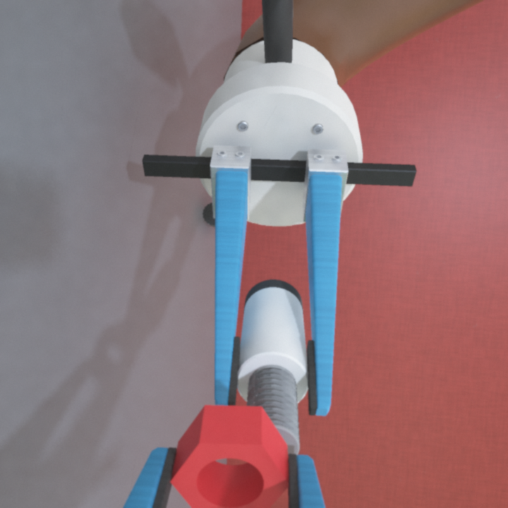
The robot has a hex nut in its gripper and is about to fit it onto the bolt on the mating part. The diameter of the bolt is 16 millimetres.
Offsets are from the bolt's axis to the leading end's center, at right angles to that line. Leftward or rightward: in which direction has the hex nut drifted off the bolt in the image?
Leftward

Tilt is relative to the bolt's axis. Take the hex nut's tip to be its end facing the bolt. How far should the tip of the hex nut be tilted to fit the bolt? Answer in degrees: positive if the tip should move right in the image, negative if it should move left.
+2°

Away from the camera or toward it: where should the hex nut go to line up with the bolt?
Away from it

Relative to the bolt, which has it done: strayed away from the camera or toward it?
toward
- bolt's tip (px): [271, 448]
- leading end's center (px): [232, 442]
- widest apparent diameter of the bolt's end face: 52 px
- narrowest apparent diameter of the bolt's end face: 40 px
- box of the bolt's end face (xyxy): [245, 427, 298, 467]
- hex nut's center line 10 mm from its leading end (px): [230, 471]
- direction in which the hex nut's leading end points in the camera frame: [0.01, -0.40, 0.91]
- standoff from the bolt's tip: 1.3 mm
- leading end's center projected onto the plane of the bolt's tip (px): [233, 438]
